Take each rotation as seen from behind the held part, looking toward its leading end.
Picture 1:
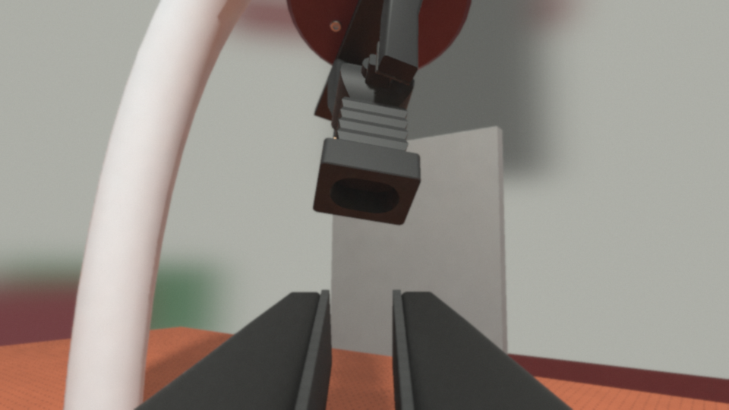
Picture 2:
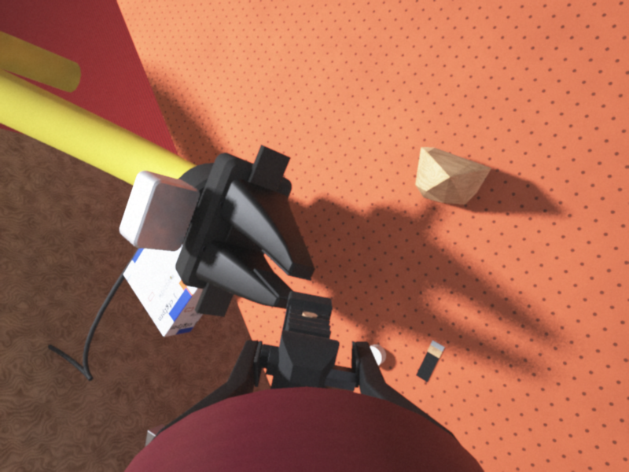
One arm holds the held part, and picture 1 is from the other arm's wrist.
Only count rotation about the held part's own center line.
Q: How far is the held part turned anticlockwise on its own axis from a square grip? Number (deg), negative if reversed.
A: -11
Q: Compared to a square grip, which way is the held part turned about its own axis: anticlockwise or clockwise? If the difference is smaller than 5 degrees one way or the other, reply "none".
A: Clockwise
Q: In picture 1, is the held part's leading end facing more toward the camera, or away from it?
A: Toward
